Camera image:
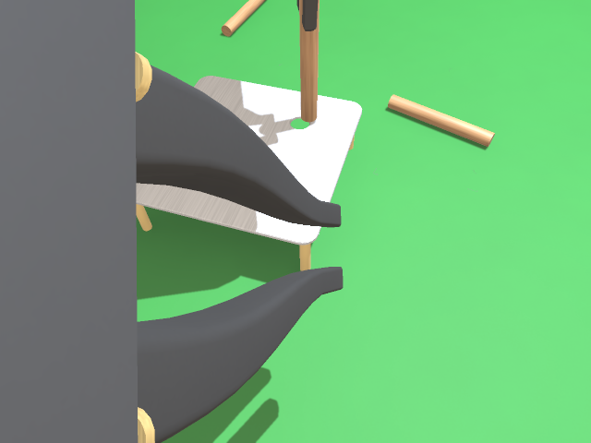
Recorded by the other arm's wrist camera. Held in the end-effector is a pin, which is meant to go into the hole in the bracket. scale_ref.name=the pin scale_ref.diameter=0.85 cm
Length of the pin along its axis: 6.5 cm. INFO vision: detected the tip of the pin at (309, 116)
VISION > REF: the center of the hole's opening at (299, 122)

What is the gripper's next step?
Shift the pin 4.7 mm left and 1.4 mm toward the camera. Then guide it straight in.
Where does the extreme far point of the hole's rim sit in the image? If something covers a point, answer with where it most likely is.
(300, 115)
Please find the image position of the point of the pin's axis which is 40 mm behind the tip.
(309, 48)
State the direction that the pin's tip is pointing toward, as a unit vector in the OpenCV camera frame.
[0.02, 0.61, 0.79]
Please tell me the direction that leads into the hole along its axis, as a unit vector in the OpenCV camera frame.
[0.02, 0.61, 0.79]
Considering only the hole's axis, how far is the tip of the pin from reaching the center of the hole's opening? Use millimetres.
2.4 mm
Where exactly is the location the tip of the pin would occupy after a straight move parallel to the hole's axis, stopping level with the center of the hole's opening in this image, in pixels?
(309, 120)
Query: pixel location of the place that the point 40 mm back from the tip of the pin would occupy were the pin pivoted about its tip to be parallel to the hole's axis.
(309, 48)
